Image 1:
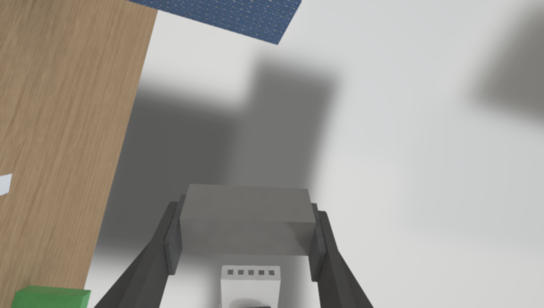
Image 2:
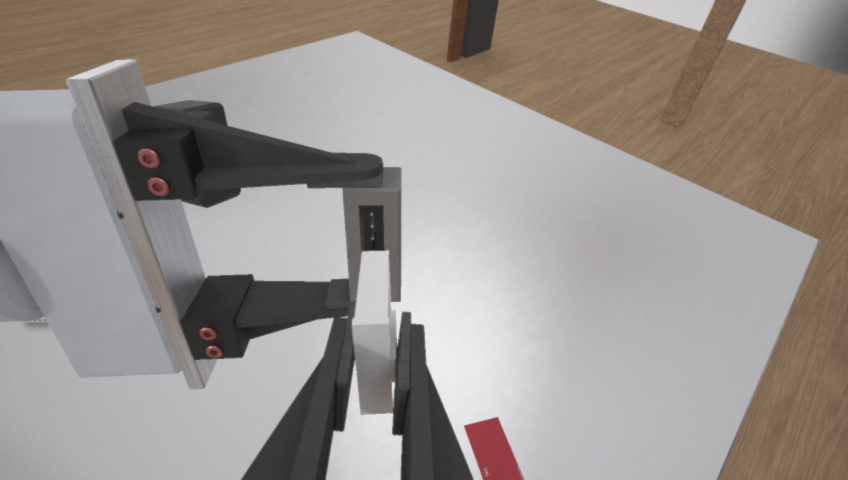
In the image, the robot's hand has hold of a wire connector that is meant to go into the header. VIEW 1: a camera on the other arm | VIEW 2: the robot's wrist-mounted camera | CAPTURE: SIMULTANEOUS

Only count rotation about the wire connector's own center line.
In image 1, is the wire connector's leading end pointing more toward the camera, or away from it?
toward

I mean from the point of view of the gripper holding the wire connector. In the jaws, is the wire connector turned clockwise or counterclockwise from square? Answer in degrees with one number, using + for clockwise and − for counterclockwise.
-7.2
